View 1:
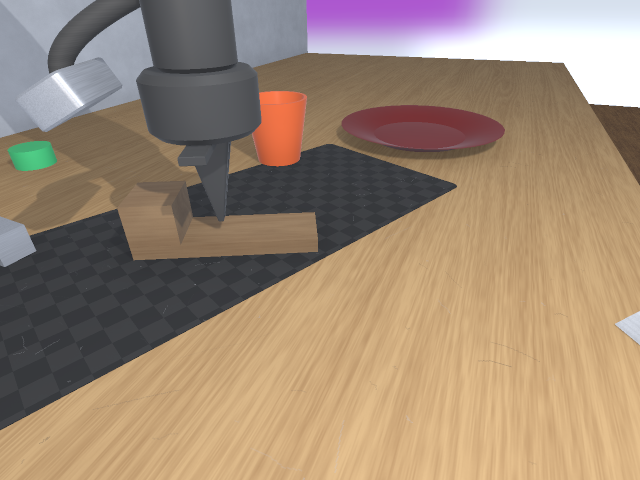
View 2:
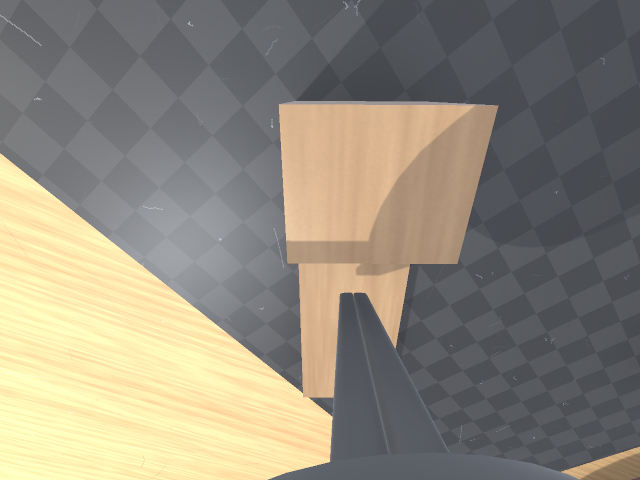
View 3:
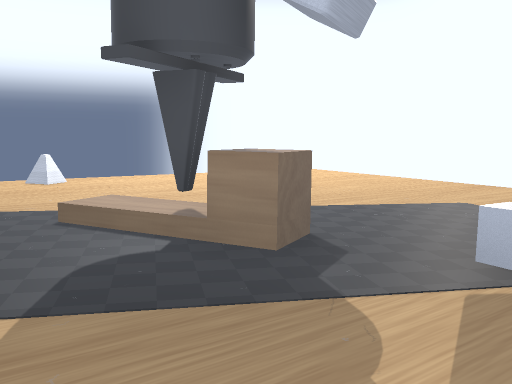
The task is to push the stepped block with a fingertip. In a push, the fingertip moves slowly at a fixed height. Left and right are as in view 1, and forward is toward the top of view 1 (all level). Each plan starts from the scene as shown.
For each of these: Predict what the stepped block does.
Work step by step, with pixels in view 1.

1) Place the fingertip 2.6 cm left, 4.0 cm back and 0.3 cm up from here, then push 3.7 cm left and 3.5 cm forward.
Center of mass: [199, 225]
Path: [176, 242] to [144, 220]
Looking along the push, its line passes 3.3 cm left of the center of mass.
Pushing on the left turns it clockwise.
Answer: It slides, and turns clockwise by about 20° (seen from above).

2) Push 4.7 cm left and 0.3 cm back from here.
Center of mass: [199, 225]
Path: [222, 219] to [165, 221]
Looking along the push, its line passes 0.1 cm left of the center of mass.
That leaves almost no lever to turn it.
Answer: It slides along with almost no turn.

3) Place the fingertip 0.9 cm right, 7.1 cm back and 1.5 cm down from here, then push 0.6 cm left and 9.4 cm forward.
Center of mass: [199, 225]
Path: [215, 285] to [232, 221]
Looking along the push, its line passes 2.4 cm right of the center of mass.
Pushing on the right turns it counterclockwise.
Answer: It slides, and turns counterclockwise by about 40° (seen from above).
